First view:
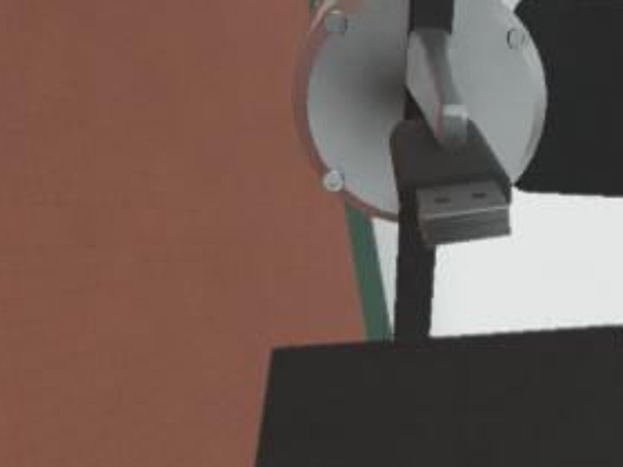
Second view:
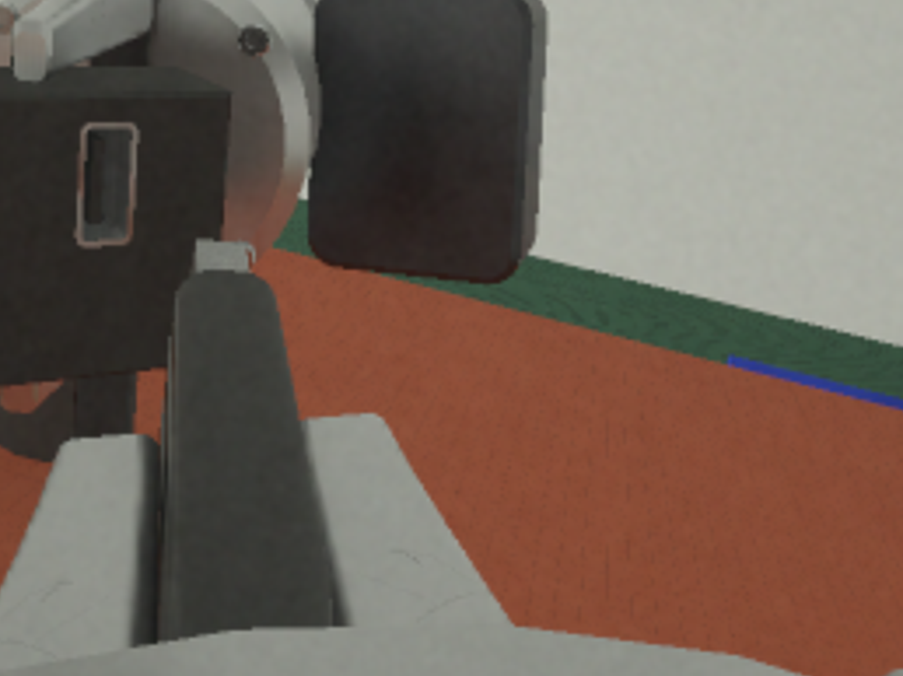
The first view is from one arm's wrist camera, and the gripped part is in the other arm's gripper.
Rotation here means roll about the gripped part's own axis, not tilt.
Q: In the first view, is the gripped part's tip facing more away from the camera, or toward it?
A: Toward
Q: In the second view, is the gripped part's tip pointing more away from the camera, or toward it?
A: Away
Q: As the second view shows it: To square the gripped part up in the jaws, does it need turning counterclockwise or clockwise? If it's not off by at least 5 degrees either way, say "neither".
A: Counterclockwise
